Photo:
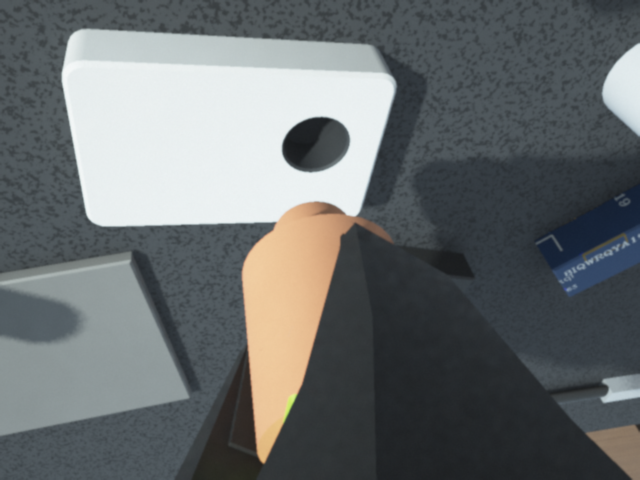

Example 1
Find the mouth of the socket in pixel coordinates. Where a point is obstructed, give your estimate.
(316, 145)

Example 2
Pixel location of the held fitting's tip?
(311, 228)

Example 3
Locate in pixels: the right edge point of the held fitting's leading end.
(347, 219)

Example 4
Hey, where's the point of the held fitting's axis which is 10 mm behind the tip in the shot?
(321, 272)

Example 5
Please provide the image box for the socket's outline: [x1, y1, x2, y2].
[284, 119, 347, 170]

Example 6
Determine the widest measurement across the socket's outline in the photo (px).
64 px

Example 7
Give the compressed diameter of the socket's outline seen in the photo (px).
50 px

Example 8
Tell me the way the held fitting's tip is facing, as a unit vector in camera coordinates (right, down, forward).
[-0.16, -0.71, 0.68]

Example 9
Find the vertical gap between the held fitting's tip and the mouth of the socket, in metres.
0.0268 m

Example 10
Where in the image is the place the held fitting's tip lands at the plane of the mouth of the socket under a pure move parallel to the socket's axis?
(286, 133)

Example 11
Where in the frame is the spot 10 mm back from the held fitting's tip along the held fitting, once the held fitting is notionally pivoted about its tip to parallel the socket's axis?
(323, 273)

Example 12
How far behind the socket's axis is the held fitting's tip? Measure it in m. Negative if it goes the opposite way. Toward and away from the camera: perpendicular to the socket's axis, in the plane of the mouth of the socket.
-0.0052

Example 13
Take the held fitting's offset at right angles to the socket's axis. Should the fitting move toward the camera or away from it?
away

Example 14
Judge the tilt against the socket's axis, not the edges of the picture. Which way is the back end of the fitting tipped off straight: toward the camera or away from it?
The back end is tipped toward the camera.

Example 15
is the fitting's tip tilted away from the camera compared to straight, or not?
yes
